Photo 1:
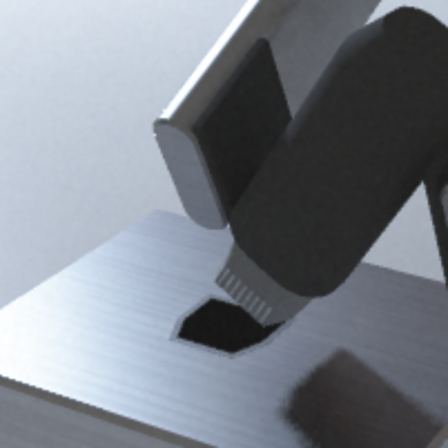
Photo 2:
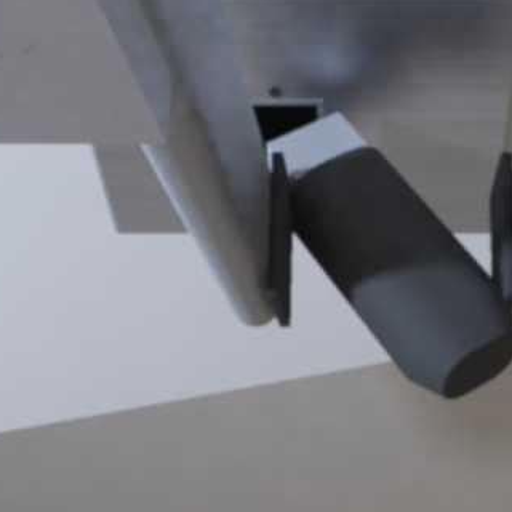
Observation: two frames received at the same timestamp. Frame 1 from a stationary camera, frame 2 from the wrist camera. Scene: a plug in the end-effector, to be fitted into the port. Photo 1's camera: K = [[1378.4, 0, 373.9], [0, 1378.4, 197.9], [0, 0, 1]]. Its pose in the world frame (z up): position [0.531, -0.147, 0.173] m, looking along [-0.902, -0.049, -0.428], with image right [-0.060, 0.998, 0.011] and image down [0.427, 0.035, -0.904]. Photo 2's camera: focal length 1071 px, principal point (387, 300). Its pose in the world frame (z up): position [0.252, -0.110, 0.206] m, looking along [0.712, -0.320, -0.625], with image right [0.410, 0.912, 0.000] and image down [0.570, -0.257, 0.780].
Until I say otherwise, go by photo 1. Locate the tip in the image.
(260, 285)

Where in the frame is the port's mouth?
(227, 326)

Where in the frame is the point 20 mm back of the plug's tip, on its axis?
(323, 198)

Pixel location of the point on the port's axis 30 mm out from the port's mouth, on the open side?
(219, 138)

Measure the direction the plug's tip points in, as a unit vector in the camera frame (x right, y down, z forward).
[-0.47, 0.63, 0.62]

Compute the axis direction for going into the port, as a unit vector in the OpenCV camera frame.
[-0.01, 0.90, 0.43]

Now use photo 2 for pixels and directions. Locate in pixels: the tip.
(304, 152)

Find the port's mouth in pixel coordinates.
(279, 131)

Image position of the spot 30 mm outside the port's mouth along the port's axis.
(266, 265)

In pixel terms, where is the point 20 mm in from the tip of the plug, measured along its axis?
(369, 231)

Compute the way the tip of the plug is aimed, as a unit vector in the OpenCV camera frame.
[-0.55, -0.68, 0.49]

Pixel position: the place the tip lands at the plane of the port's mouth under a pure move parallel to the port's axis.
(306, 122)

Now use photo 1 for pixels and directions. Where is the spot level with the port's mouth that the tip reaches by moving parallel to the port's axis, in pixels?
(262, 328)

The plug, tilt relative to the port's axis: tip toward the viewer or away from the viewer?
Away

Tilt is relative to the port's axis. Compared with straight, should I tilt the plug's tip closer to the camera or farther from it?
Closer to the camera.

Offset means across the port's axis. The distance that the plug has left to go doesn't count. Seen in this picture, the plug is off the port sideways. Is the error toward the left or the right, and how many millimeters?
Toward the right, 5.0 mm

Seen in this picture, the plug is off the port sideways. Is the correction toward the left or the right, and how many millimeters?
Toward the left, 5.0 mm

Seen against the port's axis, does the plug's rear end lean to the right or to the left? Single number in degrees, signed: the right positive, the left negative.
25

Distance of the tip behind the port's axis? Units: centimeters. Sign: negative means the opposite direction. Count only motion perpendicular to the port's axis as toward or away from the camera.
-0.10

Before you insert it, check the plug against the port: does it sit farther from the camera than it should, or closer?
Closer
